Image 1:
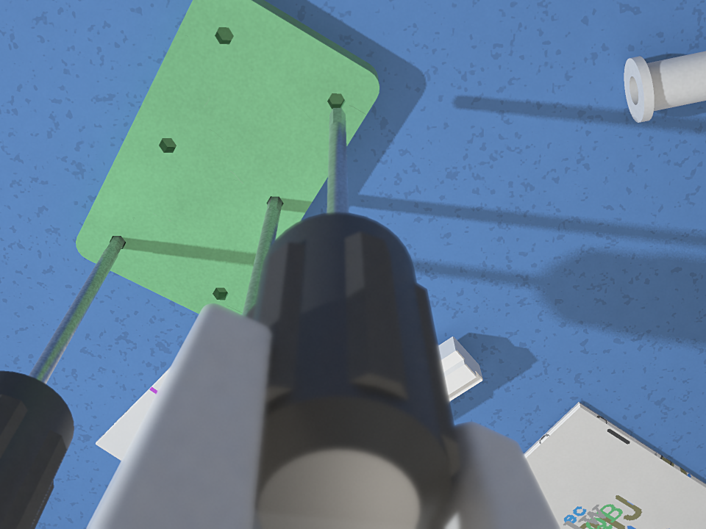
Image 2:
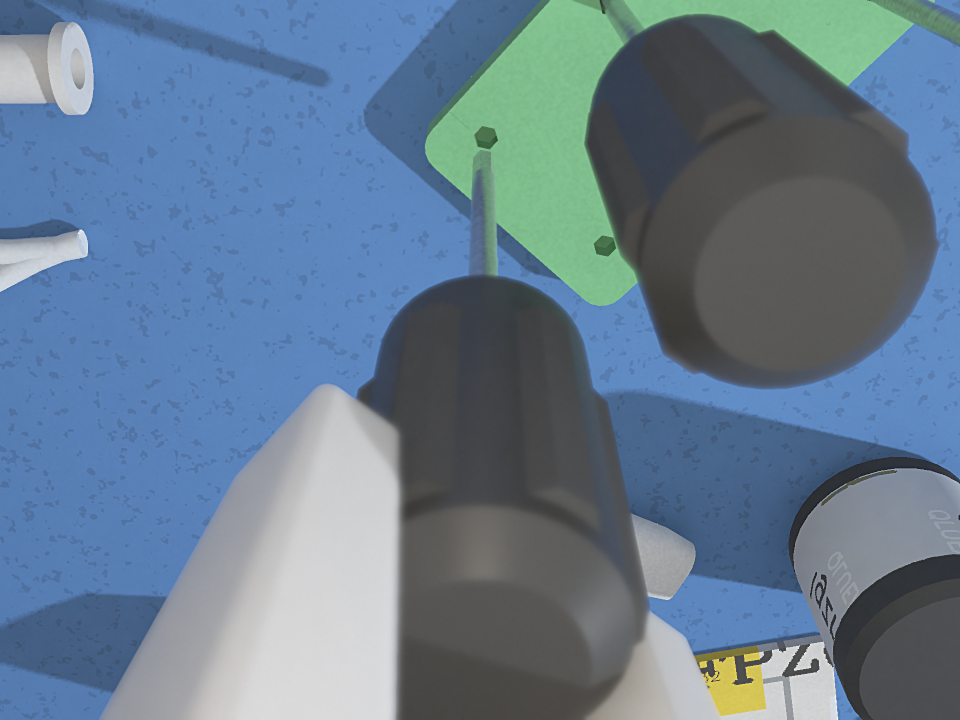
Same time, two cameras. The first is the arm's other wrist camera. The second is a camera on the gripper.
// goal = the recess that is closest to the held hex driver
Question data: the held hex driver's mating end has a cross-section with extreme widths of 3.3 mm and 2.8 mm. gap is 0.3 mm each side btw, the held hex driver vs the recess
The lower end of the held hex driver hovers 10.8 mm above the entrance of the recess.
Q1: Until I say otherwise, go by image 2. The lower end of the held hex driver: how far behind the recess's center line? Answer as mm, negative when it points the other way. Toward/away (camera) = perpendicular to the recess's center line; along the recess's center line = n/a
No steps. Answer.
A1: 0

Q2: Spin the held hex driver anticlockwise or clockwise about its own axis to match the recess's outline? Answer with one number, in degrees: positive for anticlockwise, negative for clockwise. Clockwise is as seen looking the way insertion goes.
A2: -2

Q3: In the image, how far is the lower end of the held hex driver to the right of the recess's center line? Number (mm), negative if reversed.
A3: 0

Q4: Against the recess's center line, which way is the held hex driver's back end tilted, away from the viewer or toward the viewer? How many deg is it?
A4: 1 degree toward

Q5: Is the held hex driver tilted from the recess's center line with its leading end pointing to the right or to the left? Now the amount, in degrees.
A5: 1 degree right
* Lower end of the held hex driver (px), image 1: (337, 114)
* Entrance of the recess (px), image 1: (336, 101)
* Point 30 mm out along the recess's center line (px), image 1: (334, 147)
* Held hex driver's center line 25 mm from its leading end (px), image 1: (337, 157)
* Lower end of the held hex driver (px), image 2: (483, 159)
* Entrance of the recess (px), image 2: (485, 137)
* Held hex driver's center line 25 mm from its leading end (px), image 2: (483, 214)
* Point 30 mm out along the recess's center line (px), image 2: (488, 199)
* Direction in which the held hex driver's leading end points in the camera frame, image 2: [0.01, -0.45, 0.89]
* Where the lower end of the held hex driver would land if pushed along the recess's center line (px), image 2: (483, 139)
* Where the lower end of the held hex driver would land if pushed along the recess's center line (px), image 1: (338, 99)

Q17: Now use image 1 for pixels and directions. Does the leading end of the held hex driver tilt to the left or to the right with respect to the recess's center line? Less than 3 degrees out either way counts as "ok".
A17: ok
